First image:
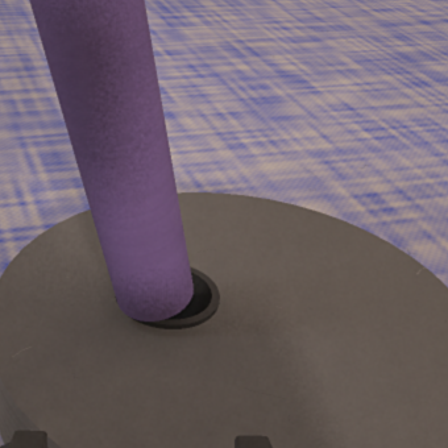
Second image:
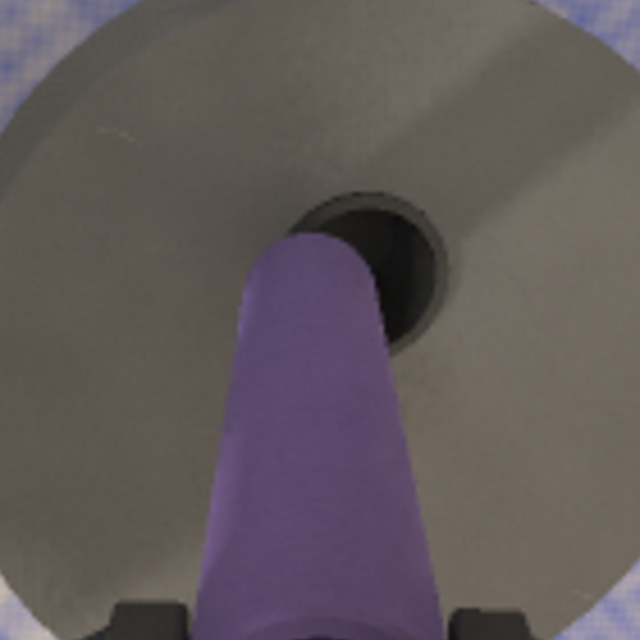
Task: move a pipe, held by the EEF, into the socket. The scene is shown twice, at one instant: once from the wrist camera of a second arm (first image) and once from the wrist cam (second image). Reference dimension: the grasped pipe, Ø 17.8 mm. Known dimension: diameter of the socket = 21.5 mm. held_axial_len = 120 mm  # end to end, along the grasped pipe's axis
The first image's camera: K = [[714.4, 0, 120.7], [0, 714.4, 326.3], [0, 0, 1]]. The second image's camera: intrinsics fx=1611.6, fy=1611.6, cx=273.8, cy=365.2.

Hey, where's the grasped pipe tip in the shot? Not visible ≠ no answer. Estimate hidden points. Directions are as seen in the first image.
[154, 292]
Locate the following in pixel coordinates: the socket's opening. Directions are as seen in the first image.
[167, 291]
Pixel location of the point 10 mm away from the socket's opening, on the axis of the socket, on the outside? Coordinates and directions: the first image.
[171, 257]
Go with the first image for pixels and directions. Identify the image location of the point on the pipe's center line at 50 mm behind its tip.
[110, 99]
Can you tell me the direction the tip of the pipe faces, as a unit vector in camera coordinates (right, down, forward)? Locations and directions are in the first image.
[0.19, 0.65, 0.74]
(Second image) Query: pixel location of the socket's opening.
[361, 282]
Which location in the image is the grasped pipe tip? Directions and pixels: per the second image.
[309, 298]
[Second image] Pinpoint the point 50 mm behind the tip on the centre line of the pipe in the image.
[312, 407]
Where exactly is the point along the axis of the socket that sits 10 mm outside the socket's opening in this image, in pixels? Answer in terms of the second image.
[382, 310]
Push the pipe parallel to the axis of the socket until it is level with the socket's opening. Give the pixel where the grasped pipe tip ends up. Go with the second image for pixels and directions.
[299, 282]
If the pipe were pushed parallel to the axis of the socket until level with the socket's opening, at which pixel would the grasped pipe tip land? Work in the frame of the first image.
[152, 311]
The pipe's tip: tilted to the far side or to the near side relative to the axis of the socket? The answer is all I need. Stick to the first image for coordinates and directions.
Far side
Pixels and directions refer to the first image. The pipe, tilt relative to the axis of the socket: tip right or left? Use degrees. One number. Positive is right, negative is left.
13
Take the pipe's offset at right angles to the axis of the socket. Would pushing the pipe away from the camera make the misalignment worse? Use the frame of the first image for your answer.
No
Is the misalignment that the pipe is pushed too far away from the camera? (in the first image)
No
